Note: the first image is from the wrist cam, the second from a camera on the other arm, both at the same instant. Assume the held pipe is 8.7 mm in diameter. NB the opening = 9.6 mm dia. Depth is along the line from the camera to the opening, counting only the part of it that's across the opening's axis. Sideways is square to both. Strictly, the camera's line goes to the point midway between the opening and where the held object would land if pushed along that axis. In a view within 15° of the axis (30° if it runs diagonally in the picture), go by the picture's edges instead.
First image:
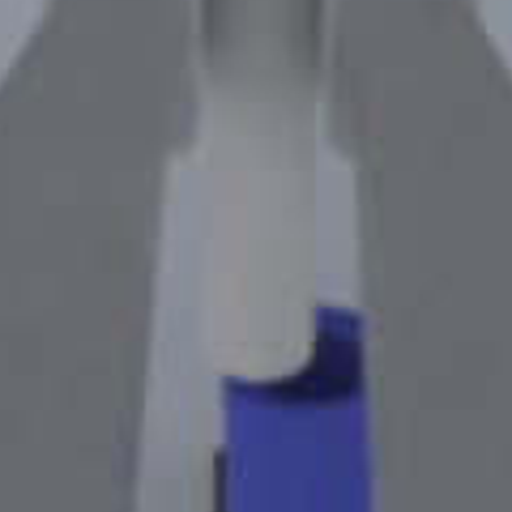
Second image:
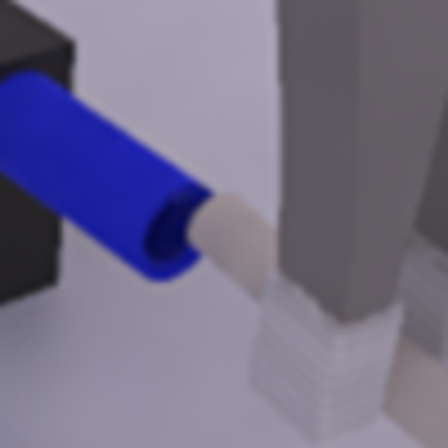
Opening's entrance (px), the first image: (309, 357)
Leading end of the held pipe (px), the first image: (257, 348)
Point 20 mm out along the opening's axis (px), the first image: (305, 145)
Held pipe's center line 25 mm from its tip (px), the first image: (261, 63)
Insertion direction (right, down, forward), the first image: [0.03, 0.89, 0.45]
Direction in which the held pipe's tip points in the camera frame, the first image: [-0.01, 0.92, 0.38]
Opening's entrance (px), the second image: (177, 233)
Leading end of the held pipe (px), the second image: (215, 220)
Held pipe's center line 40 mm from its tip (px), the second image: (424, 399)
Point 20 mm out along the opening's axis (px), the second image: (281, 308)
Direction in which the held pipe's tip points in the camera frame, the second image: [-0.63, -0.50, 0.60]
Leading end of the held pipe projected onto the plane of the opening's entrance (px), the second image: (203, 212)
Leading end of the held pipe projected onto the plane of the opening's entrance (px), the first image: (257, 373)
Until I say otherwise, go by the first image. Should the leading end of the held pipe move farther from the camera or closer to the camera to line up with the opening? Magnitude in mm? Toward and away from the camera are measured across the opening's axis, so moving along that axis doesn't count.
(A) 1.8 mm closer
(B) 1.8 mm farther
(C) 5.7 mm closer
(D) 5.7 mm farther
B
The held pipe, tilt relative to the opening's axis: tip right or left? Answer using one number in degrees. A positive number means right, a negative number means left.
-2
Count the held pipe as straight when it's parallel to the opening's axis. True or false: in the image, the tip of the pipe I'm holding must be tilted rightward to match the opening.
True
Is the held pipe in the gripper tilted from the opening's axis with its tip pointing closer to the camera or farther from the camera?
Closer
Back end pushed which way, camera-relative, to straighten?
Toward the camera.
